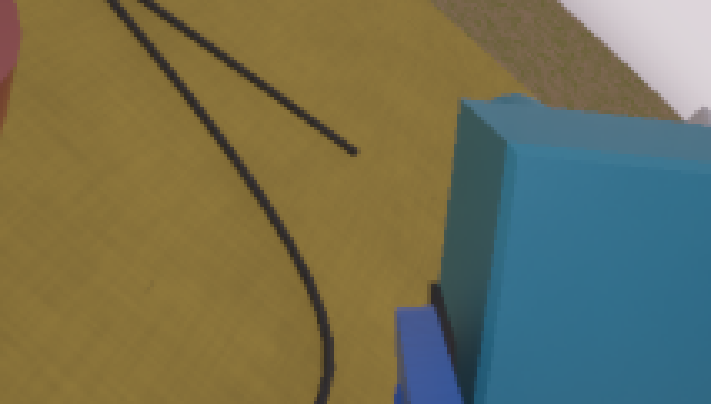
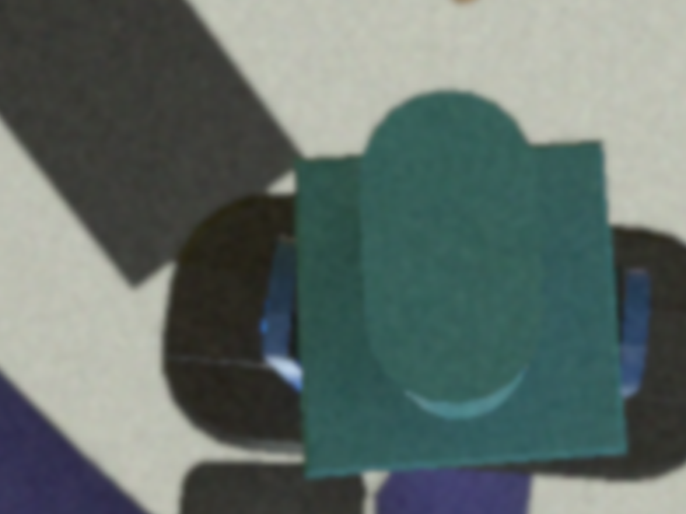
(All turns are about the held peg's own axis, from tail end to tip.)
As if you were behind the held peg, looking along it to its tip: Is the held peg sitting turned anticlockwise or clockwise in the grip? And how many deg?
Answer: clockwise, 9 degrees
